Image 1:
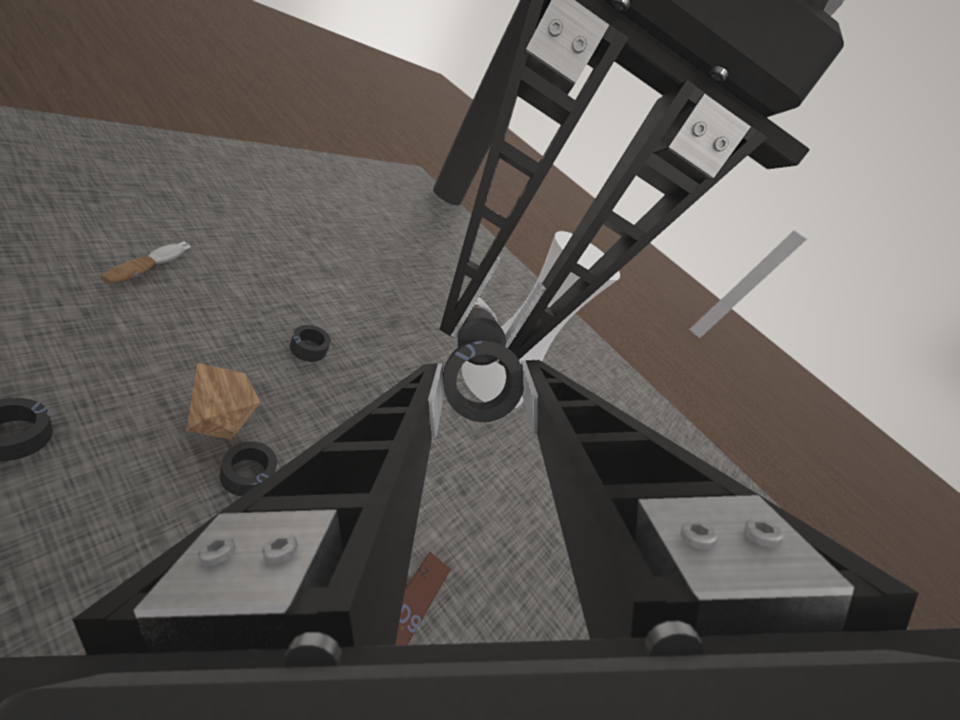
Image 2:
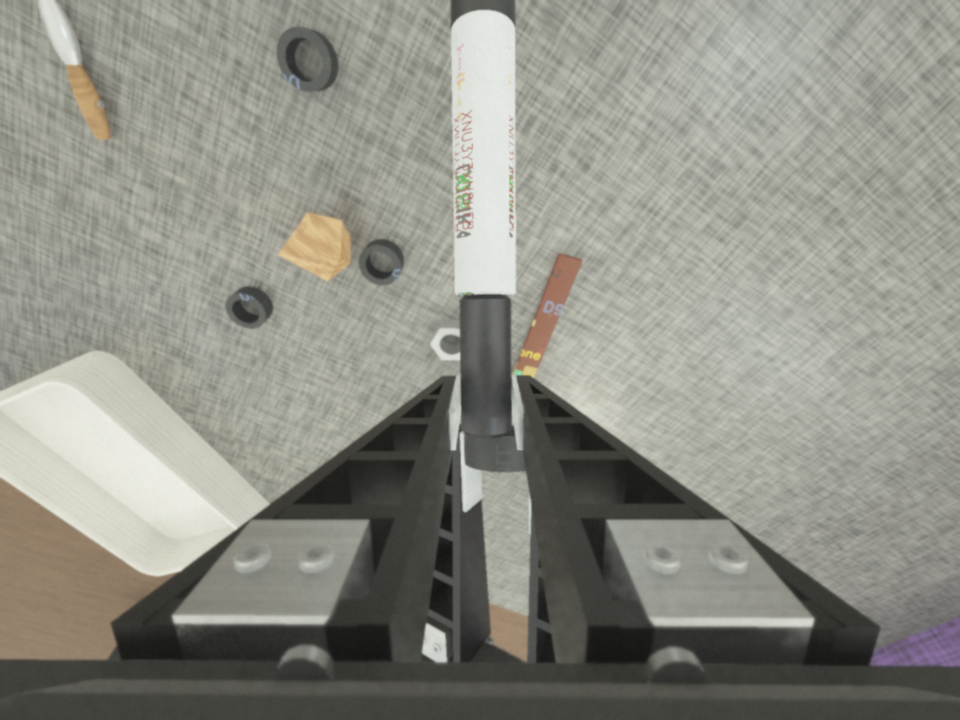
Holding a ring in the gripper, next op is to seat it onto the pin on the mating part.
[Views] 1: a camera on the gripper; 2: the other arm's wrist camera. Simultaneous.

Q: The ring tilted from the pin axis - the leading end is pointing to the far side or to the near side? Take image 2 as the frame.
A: far side
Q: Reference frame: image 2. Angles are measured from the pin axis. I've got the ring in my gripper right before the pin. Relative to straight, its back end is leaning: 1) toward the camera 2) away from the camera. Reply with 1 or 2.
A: 1
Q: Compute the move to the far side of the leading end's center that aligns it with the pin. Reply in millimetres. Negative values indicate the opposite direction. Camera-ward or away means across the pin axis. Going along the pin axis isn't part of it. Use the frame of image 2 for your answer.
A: -10.8
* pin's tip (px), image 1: [481, 342]
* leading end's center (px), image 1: [480, 377]
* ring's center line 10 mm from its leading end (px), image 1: [483, 380]
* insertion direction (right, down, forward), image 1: [-0.04, -0.19, 0.98]
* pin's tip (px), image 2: [486, 432]
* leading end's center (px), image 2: [501, 429]
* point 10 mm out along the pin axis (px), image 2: [486, 460]
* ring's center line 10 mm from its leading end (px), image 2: [501, 456]
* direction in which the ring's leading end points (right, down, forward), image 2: [0.01, -1.00, 0.03]
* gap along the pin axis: 1.8 mm
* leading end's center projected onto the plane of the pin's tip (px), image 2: [501, 424]
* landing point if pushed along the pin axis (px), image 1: [480, 375]
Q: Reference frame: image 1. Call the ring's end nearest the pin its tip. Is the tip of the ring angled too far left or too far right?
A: Too far left
